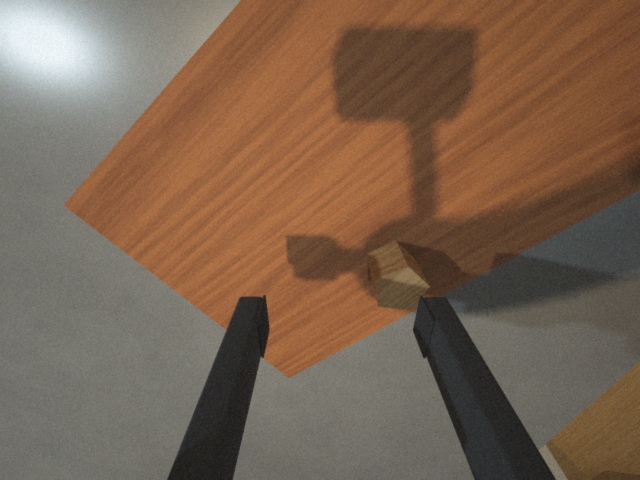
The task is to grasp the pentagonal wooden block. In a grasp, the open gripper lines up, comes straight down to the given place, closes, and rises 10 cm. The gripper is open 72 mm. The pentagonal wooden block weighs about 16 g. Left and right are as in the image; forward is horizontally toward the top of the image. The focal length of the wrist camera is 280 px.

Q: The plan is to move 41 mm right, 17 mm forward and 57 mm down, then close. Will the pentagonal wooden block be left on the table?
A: Yes
